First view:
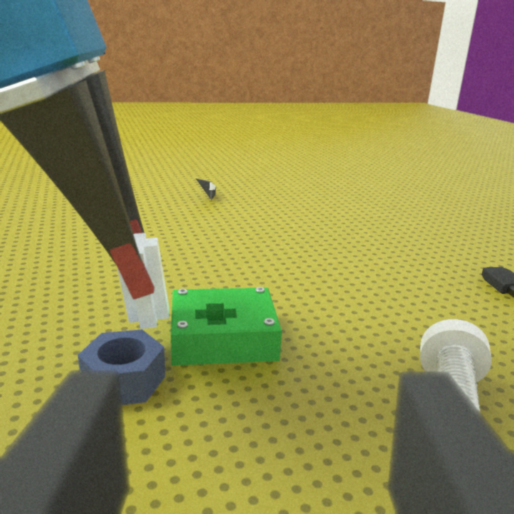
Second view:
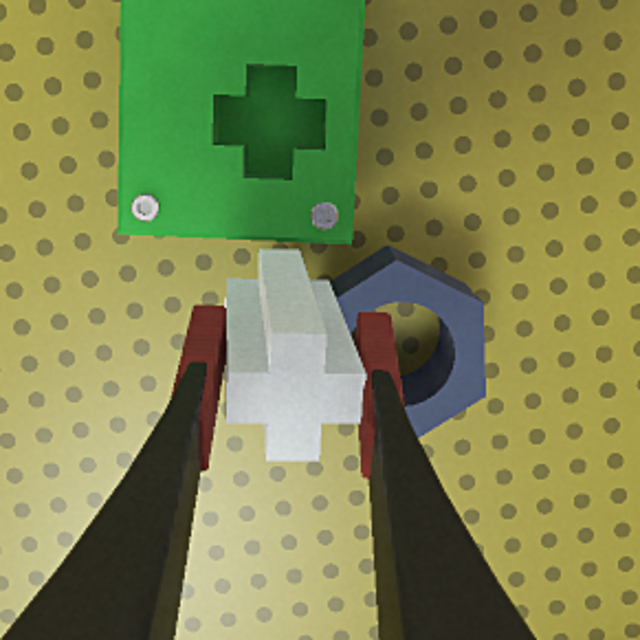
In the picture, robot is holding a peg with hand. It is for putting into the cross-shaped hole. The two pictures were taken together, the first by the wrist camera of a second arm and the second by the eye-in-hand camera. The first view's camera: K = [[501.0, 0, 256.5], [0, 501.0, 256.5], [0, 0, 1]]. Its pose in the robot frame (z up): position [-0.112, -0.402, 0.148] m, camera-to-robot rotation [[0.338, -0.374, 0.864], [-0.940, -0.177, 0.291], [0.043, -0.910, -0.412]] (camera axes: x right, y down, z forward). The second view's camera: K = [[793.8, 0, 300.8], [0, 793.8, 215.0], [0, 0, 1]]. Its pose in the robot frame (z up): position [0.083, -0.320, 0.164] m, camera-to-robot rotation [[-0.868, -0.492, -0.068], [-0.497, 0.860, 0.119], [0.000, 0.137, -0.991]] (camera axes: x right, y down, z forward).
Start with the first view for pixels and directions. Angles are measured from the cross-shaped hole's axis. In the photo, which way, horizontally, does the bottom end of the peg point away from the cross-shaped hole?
Right
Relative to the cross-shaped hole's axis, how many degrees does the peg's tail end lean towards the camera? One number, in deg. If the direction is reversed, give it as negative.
6
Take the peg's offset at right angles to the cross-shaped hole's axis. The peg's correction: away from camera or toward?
Away from the camera.
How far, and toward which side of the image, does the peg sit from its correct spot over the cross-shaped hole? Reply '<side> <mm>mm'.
left 32mm
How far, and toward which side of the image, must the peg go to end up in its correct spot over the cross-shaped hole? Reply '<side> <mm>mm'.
right 32mm
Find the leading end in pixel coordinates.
[149, 315]
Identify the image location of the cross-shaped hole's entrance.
[215, 313]
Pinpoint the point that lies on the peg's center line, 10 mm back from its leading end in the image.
[146, 299]
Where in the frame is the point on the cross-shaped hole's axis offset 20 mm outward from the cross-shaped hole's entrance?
[216, 277]
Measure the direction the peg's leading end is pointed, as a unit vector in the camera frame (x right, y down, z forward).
[0.04, 0.86, 0.51]
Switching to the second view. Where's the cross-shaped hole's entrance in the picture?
[269, 122]
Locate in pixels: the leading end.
[277, 298]
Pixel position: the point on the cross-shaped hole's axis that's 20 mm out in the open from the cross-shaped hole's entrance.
[264, 125]
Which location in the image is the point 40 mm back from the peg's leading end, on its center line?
[295, 397]
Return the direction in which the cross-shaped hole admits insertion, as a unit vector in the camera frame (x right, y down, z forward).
[0.00, -0.14, 0.99]
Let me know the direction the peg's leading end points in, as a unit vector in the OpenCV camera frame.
[-0.09, -0.24, 0.97]
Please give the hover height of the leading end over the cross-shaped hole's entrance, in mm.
1 mm
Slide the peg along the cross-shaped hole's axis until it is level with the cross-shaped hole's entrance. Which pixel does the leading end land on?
[277, 296]
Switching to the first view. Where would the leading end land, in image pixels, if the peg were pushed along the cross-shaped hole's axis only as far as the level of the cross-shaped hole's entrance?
[149, 318]
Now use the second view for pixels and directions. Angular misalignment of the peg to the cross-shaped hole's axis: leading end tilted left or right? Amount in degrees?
Left, 5°
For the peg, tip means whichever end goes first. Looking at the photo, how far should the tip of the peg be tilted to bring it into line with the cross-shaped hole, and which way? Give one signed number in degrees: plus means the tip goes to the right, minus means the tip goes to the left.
5°
